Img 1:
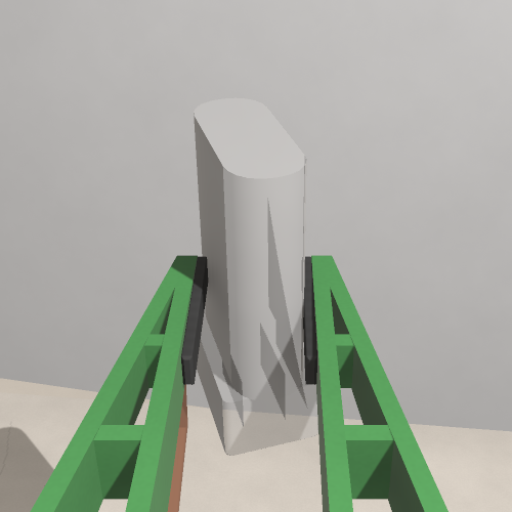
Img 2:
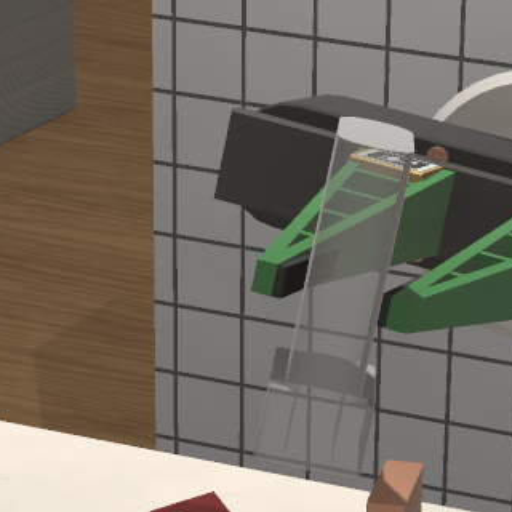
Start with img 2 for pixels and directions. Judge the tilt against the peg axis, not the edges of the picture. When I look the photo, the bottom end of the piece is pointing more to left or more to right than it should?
left

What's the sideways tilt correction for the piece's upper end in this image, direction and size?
Left, 10.6°

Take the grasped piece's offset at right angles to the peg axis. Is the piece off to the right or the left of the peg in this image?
The left

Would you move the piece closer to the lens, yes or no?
Yes

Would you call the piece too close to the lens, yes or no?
No

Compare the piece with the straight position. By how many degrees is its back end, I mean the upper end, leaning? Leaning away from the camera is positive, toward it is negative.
+8.4°
